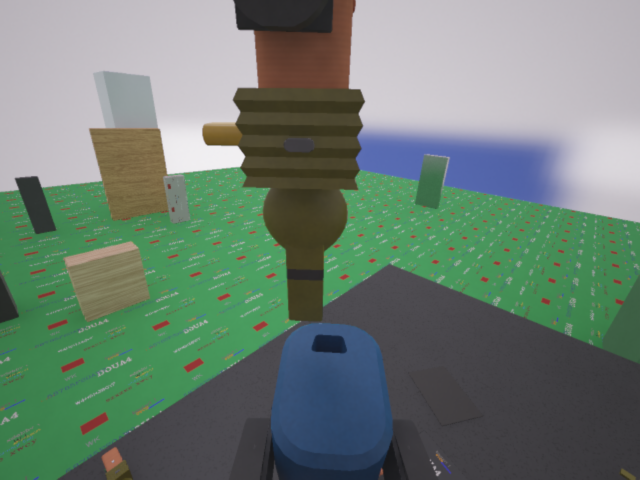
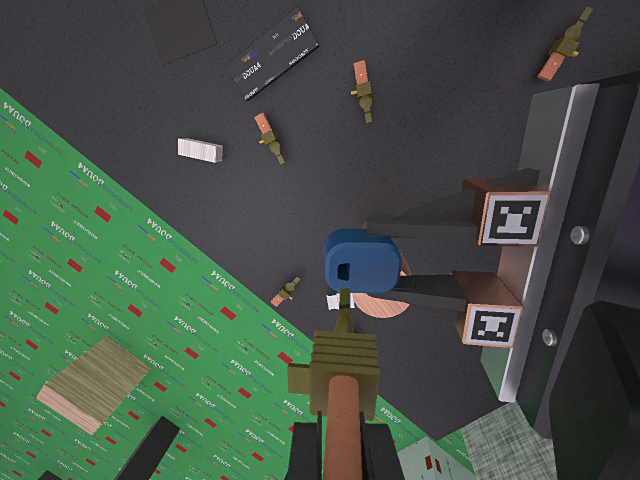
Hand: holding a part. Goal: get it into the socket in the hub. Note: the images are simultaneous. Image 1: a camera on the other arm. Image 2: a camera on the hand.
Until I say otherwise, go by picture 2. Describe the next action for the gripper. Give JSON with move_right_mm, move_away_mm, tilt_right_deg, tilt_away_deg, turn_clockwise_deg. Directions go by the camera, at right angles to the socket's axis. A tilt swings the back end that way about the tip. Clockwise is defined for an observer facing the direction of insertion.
{"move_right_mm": 0.9, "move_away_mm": -4.7, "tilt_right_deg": 5, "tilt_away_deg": 0, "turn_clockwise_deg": 0}
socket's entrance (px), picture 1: [329, 343]
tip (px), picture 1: [306, 315]
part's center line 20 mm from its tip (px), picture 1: [305, 216]
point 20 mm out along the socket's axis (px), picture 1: [335, 264]
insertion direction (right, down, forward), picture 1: [-0.03, 0.85, 0.52]
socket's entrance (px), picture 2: [343, 271]
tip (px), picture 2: [344, 295]
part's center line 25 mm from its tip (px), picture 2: [343, 351]
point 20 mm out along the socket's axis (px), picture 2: [349, 304]
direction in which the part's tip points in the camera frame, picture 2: [0.10, -0.38, 0.92]
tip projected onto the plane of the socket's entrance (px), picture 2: [342, 283]
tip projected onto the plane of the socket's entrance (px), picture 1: [305, 342]
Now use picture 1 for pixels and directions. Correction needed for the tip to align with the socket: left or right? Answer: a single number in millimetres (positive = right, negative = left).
4.7
